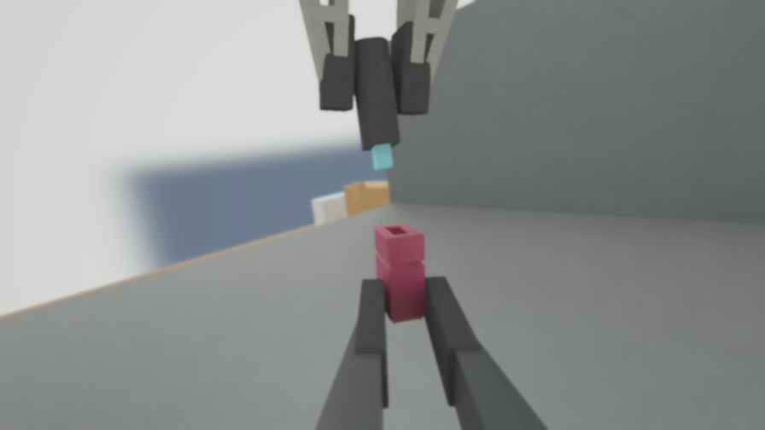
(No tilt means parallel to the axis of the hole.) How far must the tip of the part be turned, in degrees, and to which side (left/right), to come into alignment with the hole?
5 degrees, left
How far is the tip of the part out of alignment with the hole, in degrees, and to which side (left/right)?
5 degrees, right
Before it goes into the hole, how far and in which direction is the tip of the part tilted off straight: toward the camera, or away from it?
4° toward the camera
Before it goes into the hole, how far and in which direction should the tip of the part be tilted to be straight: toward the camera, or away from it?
4° away from the camera
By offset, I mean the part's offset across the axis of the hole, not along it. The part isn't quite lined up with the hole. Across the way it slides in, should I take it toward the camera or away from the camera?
toward
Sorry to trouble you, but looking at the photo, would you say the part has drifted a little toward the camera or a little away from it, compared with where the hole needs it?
away
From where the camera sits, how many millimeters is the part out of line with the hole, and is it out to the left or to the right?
3.2 mm, to the left
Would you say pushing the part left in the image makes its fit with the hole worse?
Yes
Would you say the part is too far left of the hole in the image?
Yes
